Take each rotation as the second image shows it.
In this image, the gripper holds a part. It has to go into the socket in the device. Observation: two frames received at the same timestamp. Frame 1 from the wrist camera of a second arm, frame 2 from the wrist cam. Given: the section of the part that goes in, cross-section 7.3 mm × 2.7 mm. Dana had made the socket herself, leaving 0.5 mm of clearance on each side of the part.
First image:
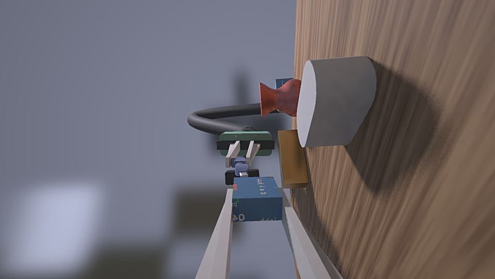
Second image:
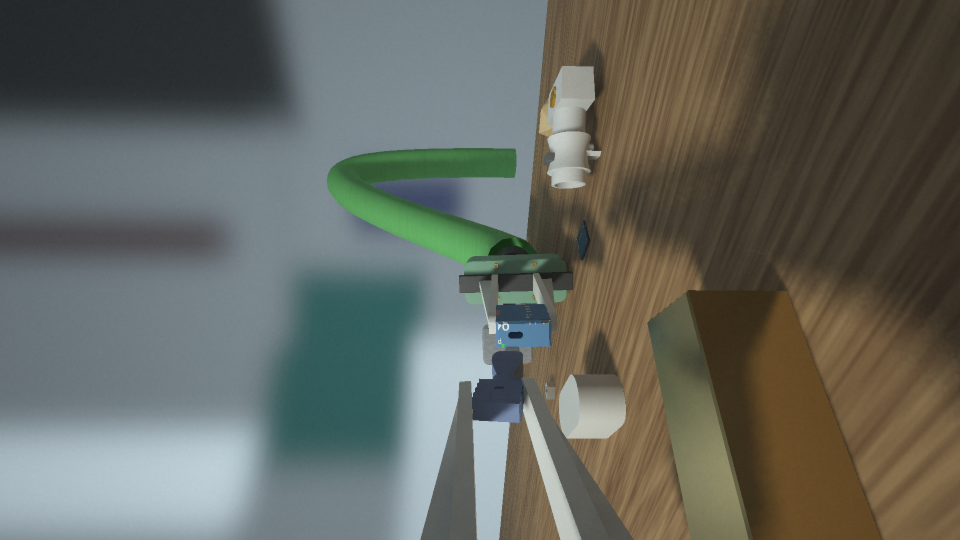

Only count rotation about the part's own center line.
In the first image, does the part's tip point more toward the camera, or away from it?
Toward
